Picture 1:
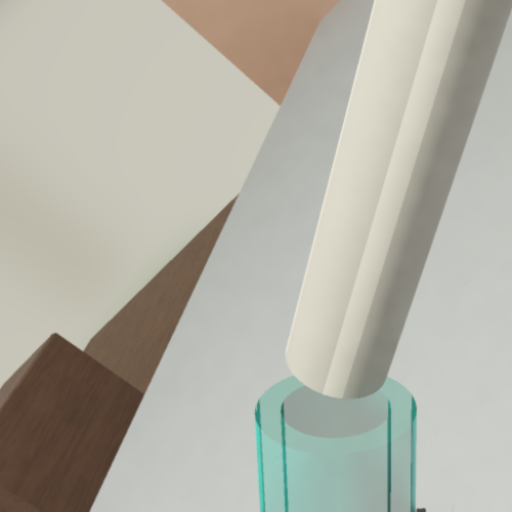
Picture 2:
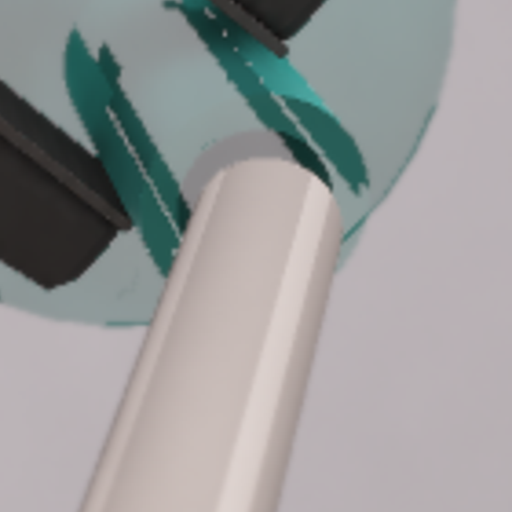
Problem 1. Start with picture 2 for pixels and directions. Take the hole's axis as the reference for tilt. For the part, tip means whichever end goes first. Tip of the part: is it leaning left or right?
Right.
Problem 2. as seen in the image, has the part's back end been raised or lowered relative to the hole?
it's been lowered.
